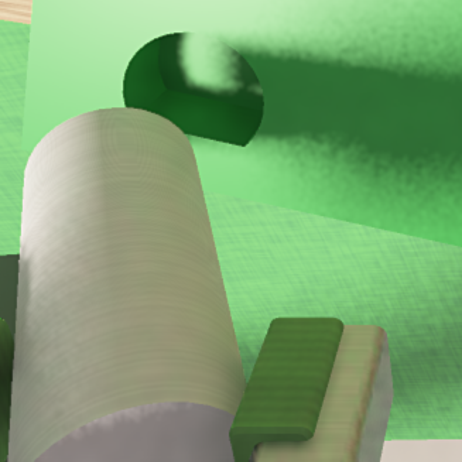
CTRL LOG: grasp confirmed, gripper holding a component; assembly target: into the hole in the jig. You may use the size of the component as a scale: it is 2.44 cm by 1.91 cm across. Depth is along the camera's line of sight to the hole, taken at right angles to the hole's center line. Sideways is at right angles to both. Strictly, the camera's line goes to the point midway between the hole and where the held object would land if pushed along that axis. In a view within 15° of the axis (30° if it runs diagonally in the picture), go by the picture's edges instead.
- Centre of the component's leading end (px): (113, 176)
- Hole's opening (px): (193, 98)
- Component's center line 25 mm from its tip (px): (122, 275)
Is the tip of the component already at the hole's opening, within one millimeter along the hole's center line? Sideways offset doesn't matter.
No
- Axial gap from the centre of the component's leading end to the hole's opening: 22.3 mm
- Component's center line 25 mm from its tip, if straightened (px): (26, 265)
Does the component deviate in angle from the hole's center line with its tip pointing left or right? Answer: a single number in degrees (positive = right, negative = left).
-23.4
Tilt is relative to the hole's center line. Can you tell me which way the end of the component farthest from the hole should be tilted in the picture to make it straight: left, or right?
Left
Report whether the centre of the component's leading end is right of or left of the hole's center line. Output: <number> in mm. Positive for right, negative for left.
-0.5
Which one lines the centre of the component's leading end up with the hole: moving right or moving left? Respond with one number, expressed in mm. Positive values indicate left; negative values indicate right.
-0.5
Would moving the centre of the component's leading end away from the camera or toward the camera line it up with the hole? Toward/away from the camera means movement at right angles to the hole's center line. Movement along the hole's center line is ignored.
Toward
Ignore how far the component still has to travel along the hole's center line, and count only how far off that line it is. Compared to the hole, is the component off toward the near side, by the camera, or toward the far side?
Toward the far side, 5.9 mm.
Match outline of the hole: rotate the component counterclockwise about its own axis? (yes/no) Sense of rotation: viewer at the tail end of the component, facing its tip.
No
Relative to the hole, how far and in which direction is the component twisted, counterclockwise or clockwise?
It's twisted 14.2° counterclockwise.
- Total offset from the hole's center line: 5.9 mm
